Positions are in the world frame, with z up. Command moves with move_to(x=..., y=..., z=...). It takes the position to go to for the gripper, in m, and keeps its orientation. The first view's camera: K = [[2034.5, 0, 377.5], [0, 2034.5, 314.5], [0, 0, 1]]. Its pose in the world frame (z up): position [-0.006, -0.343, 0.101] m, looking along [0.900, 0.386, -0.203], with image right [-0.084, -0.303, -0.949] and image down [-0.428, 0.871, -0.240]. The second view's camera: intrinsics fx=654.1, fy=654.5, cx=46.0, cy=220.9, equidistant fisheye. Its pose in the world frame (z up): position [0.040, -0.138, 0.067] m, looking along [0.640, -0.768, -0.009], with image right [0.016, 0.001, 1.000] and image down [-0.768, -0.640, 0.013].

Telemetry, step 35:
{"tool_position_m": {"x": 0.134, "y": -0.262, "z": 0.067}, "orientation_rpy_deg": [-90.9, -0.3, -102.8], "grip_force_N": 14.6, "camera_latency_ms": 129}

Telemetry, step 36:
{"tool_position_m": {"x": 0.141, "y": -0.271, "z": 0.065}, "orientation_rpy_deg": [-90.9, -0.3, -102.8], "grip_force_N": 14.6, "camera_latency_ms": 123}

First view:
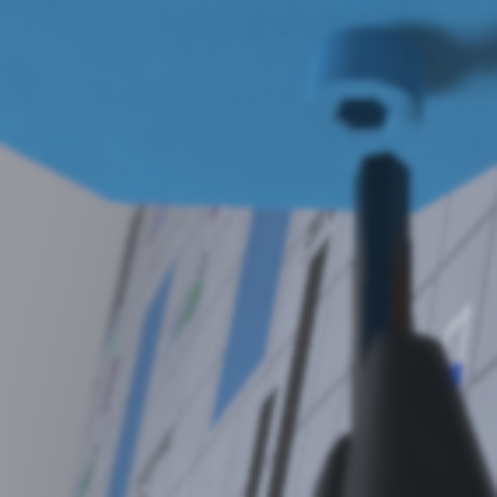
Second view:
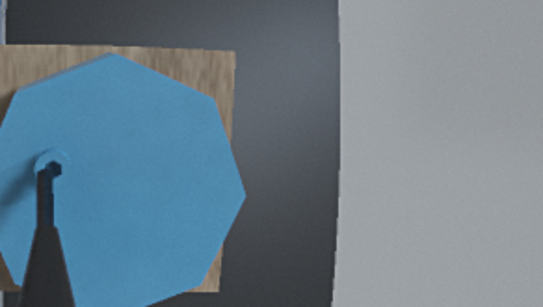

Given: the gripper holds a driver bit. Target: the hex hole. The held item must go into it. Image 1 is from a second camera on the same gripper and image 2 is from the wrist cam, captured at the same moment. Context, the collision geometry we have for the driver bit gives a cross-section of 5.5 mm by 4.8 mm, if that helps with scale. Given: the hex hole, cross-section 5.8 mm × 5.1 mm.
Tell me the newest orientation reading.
[-90.9, -0.3, -102.8]

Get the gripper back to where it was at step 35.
move_to(x=0.134, y=-0.262, z=0.067)

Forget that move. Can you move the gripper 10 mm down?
move_to(x=0.141, y=-0.271, z=0.055)
